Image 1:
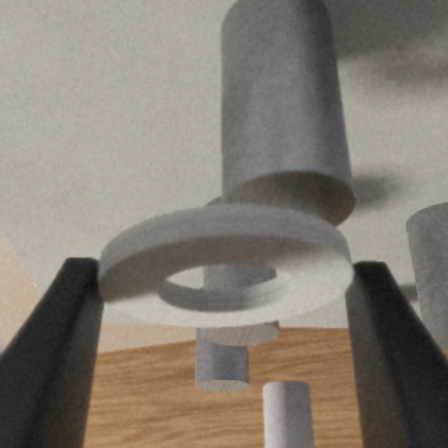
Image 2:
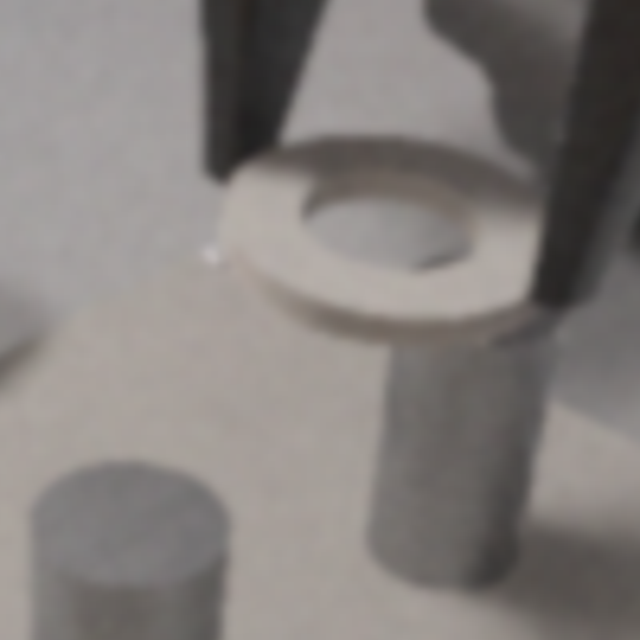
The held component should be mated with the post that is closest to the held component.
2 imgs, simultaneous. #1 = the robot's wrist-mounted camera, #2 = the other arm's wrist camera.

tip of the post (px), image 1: (287, 210)
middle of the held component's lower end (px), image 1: (224, 265)
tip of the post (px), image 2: (482, 298)
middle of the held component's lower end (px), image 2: (388, 250)
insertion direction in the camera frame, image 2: [-0.05, 0.81, 0.59]
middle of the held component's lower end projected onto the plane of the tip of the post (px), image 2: (382, 293)
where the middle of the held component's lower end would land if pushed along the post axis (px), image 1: (224, 233)
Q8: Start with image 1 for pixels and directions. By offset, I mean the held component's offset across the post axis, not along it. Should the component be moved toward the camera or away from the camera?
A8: toward the camera
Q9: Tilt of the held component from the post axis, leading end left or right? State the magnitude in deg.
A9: 2 degrees left
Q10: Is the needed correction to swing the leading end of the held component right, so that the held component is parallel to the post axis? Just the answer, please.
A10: yes
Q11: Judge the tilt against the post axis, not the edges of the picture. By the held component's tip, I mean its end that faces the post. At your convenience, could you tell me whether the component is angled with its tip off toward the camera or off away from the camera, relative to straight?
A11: Toward
